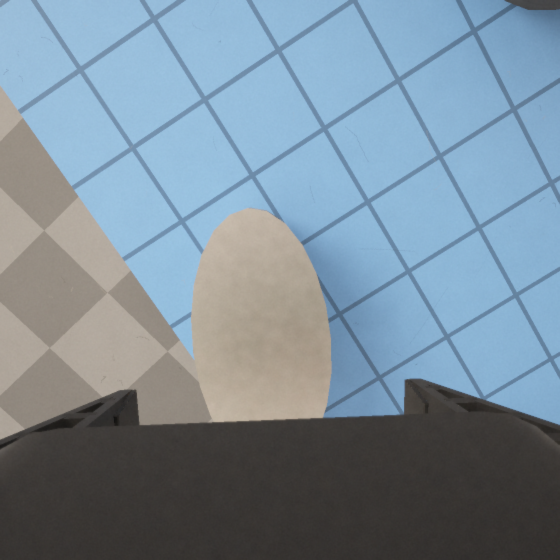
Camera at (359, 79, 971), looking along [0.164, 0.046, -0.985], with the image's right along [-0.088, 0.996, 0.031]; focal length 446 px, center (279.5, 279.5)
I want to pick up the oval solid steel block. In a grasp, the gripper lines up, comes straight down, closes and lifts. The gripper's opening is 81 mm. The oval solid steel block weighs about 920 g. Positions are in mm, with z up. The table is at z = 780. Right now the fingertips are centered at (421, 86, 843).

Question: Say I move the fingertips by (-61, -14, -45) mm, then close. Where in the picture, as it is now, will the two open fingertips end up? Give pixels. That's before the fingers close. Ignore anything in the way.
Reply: (141, 206) and (353, 201)

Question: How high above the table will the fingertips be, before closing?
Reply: 17 mm

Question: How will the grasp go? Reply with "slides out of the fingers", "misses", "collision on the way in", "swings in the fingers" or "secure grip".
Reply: slides out of the fingers
